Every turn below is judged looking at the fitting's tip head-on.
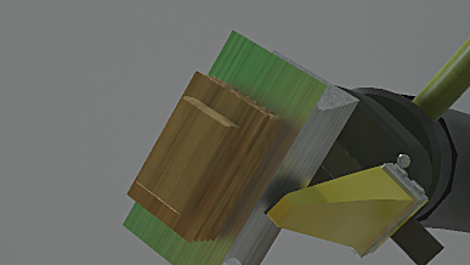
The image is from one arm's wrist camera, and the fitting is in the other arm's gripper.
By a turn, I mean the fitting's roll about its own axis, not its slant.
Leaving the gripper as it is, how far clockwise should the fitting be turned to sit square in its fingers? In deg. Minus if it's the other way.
14
